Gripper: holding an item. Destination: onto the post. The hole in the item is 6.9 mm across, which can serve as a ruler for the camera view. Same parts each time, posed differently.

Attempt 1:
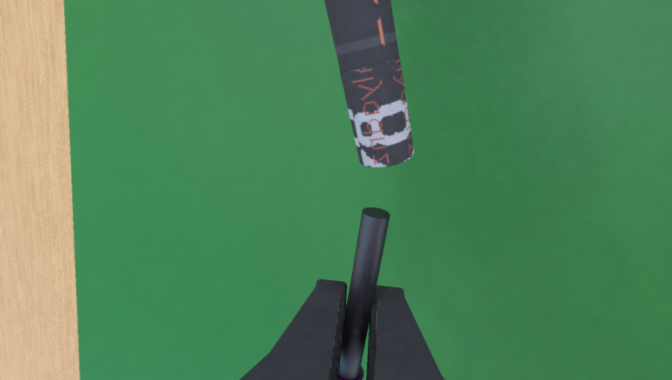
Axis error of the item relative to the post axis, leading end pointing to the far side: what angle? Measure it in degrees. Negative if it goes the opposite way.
8
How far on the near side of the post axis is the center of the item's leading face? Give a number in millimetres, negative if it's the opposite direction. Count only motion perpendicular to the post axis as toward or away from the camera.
3

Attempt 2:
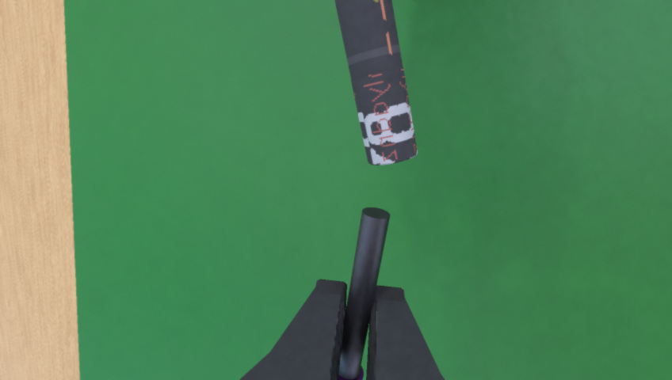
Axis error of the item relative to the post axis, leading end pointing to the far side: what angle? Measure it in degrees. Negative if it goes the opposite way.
0
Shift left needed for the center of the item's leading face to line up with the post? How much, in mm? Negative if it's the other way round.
1
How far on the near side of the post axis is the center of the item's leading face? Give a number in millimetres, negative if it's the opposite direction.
-4

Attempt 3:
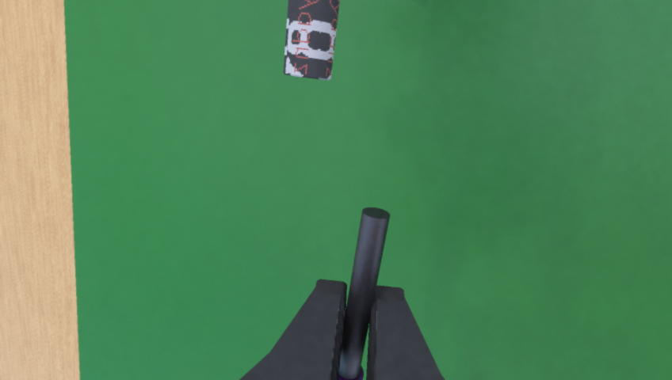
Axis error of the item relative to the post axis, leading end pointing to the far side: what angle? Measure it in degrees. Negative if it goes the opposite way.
0
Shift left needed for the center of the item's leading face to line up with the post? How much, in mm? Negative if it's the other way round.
-20
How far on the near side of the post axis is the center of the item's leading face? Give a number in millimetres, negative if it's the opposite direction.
-12

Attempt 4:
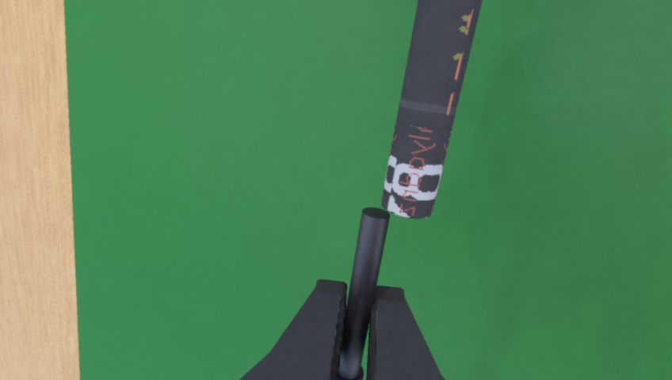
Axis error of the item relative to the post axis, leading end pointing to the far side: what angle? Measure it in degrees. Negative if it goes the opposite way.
0
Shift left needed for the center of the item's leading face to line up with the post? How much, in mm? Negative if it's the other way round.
6
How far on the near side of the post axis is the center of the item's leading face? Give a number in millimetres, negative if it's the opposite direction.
1
